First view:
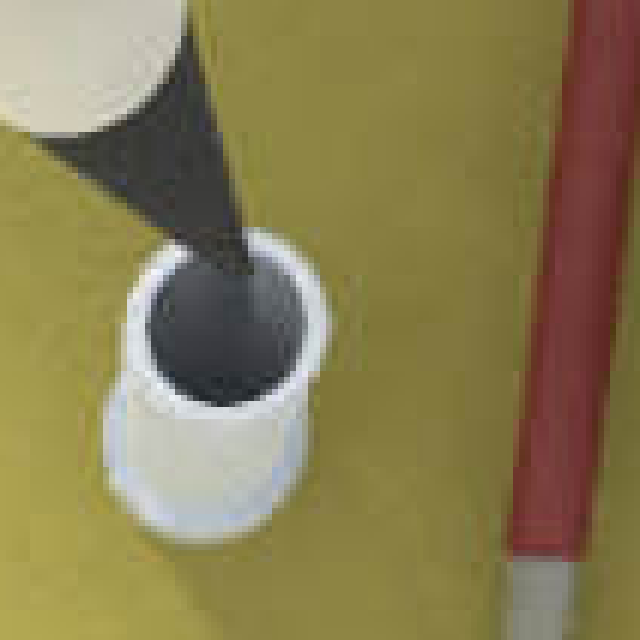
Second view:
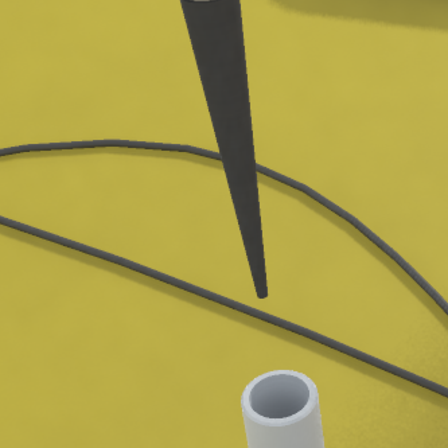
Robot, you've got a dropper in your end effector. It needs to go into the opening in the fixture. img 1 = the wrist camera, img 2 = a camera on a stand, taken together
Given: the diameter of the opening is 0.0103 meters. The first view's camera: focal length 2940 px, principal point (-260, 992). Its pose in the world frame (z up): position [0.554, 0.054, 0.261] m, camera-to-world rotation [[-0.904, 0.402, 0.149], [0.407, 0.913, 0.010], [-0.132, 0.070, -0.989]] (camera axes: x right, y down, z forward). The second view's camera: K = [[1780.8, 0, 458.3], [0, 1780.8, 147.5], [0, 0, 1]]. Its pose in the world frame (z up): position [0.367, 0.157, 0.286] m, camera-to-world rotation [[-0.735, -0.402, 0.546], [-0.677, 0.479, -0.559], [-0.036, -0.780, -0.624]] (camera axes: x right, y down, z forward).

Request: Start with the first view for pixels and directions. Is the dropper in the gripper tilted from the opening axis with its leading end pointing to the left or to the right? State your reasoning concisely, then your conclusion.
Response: Leading end at (237, 269)
50 mm back along its center line: (90, 50)
If it were straight, that would be at (282, 49)
The difference has a component of 191.8 px to the left
At about 25.31 px/mm, that's 191.8 / 25.31 = 7.6 mm
Its rear end leans asin(7.6 / 50) = 9° that way, so its leading end points to the right
Answer: right

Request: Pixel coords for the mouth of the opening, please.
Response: (226, 327)

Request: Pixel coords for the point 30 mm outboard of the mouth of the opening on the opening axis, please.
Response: (243, 241)

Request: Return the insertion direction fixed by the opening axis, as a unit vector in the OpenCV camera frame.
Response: [0.13, -0.07, 0.99]

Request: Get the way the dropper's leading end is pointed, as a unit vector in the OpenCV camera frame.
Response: [0.28, -0.06, 0.96]

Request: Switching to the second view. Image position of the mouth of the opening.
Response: (279, 396)

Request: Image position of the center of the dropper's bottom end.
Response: (262, 295)

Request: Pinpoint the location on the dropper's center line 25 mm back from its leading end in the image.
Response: (239, 162)

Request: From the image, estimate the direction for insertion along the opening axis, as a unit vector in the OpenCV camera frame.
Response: [0.04, 0.78, 0.62]

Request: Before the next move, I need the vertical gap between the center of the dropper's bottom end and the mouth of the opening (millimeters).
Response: 23.4

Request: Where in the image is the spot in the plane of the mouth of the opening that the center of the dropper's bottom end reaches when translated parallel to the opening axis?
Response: (277, 396)

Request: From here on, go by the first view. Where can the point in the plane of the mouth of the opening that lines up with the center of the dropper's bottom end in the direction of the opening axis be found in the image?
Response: (225, 332)
